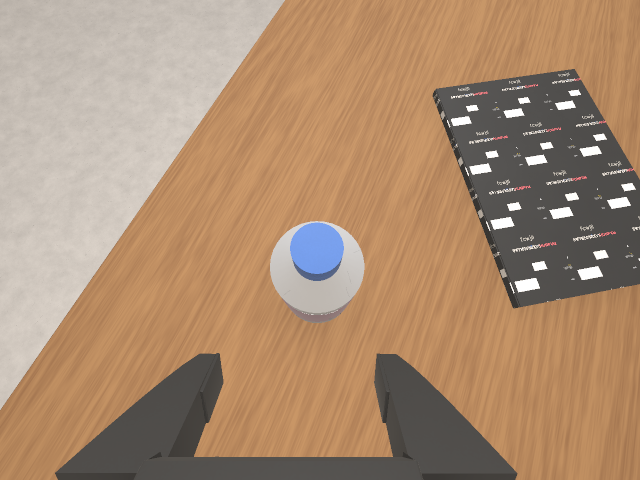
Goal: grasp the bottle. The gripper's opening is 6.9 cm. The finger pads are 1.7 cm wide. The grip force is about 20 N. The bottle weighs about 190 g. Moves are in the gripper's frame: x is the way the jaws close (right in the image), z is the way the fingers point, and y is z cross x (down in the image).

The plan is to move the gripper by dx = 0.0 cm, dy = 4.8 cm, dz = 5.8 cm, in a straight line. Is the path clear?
Yes.

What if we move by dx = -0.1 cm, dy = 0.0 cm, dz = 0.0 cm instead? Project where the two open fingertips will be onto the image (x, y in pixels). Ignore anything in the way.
(219, 367) and (372, 368)

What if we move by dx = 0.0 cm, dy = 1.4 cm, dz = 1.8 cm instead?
(234, 362) and (367, 363)

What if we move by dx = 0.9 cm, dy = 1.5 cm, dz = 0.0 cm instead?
(243, 393) and (391, 393)

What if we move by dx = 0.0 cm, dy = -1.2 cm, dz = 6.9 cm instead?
(251, 273) and (358, 274)
